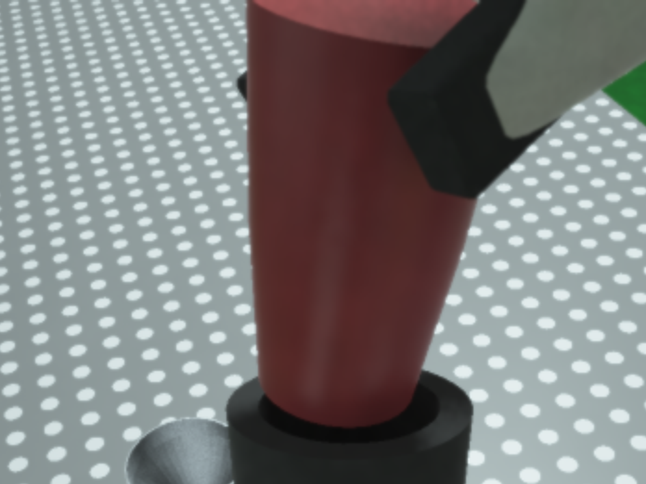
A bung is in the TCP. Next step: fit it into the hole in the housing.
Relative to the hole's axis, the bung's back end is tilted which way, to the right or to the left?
Right

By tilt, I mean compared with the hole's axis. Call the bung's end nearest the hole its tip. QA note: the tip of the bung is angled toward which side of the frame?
Left

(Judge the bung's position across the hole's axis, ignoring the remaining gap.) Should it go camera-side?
No.

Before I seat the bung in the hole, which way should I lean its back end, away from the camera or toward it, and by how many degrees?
Away from the camera, by 12 degrees.

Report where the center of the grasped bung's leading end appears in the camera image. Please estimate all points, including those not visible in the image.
(336, 379)

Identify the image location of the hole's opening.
(349, 403)

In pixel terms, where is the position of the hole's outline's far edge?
(348, 370)

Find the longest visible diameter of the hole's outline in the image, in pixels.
182 px

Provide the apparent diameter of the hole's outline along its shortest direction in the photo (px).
73 px

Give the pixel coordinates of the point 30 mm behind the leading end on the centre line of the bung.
(370, 127)

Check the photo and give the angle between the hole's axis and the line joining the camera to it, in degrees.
67°

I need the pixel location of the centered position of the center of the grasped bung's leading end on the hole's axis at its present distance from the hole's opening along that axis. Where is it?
(349, 375)

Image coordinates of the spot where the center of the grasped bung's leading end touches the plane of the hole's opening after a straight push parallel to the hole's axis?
(336, 406)

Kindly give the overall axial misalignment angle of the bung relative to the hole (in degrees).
14°
